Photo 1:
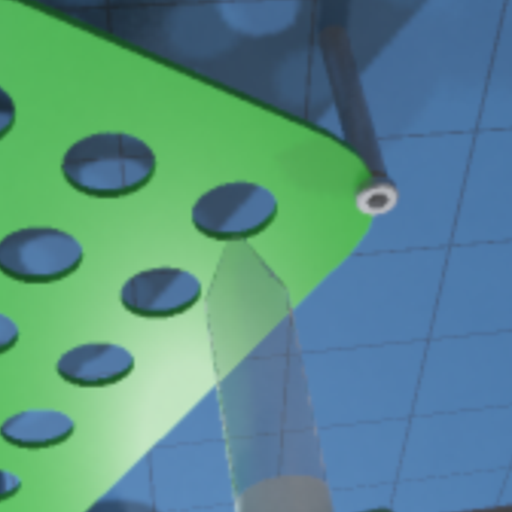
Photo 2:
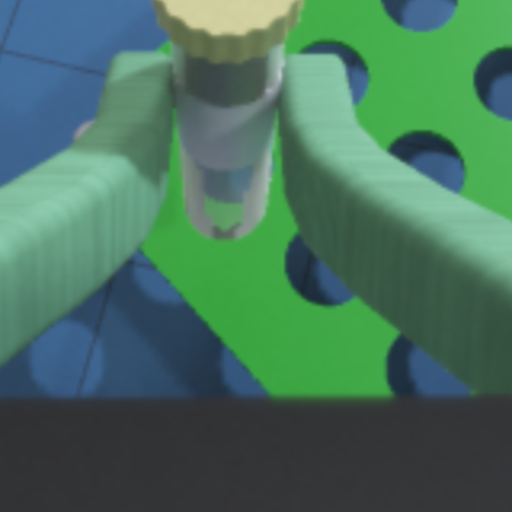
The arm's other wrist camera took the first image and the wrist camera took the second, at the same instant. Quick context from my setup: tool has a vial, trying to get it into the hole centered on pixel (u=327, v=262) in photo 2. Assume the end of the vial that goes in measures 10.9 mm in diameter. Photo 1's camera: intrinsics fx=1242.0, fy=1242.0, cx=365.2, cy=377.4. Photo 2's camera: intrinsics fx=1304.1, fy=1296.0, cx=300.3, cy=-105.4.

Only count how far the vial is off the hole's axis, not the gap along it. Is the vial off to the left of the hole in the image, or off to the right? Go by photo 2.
It's off to the left.

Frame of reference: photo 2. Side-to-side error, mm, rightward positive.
-15.2 mm

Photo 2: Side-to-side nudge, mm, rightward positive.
15.2 mm

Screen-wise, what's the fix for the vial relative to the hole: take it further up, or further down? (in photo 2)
Take it further down on the screen.
